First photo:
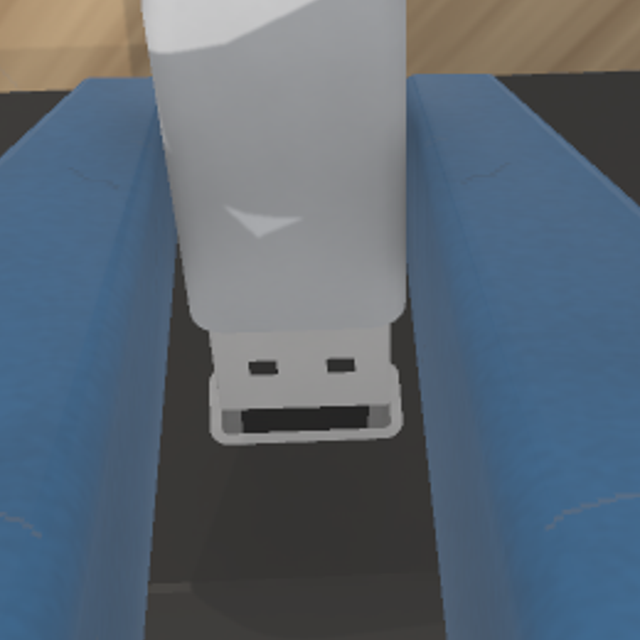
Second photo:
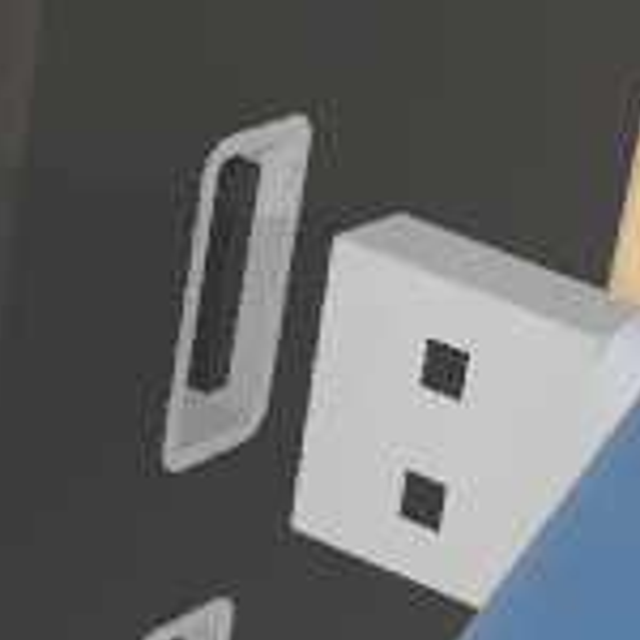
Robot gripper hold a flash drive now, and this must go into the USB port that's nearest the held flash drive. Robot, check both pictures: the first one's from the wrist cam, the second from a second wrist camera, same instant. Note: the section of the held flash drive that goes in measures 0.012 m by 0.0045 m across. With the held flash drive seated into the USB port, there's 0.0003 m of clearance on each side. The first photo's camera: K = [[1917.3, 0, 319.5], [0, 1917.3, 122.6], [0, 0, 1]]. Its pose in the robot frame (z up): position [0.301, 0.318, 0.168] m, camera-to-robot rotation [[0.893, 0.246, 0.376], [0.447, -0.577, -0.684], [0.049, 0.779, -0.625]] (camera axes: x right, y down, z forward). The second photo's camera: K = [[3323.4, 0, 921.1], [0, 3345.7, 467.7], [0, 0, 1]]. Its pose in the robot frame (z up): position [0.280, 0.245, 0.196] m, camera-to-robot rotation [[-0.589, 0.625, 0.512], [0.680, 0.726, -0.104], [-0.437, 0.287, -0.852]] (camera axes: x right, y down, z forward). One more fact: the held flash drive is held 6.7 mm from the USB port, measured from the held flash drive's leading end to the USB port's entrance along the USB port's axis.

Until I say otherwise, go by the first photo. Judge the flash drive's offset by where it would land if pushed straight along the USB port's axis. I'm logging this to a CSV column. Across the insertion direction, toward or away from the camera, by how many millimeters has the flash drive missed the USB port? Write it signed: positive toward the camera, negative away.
2
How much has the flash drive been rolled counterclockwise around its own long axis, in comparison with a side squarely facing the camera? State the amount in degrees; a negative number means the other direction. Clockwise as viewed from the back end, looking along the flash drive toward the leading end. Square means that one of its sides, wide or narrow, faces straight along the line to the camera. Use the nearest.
-3.0
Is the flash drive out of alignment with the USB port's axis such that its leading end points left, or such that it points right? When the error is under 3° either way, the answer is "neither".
neither
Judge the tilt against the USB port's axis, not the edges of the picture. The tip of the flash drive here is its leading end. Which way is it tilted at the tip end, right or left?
right
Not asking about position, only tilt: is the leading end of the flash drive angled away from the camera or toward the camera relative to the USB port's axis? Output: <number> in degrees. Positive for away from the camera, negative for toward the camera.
0.3
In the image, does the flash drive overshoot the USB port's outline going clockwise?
Yes.
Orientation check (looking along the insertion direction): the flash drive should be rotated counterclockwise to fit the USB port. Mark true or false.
True
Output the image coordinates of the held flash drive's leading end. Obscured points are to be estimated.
[304, 381]
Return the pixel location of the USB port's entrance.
[305, 401]
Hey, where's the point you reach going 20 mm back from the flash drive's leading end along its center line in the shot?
[292, 216]
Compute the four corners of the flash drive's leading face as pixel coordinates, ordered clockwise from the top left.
[220, 356], [388, 351], [390, 406], [220, 411]
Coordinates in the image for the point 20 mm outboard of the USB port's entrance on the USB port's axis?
[305, 247]
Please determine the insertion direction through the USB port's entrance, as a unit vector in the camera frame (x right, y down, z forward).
[-0.01, 0.63, 0.78]
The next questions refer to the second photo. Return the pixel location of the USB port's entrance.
[236, 294]
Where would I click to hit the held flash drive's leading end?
[342, 369]
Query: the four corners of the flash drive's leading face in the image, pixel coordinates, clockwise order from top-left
[329, 233], [399, 209], [354, 497], [285, 529]
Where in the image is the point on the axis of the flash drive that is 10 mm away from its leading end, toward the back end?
[564, 460]
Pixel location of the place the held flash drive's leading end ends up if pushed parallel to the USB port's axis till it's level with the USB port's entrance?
[200, 305]
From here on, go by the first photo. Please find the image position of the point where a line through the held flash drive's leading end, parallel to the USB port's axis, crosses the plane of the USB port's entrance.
[305, 428]
